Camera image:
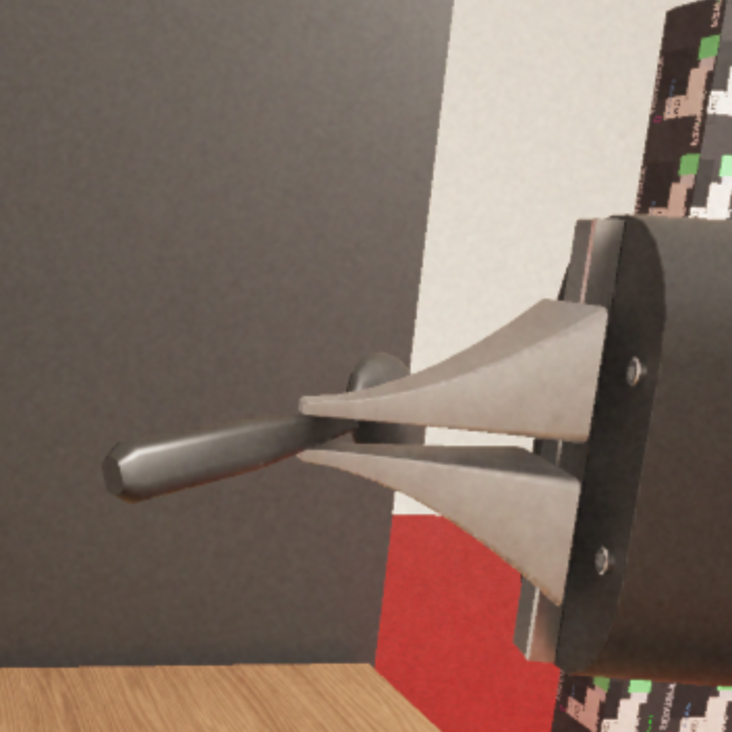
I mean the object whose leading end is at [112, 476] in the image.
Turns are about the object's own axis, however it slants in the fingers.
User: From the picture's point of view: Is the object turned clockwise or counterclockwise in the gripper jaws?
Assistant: counterclockwise
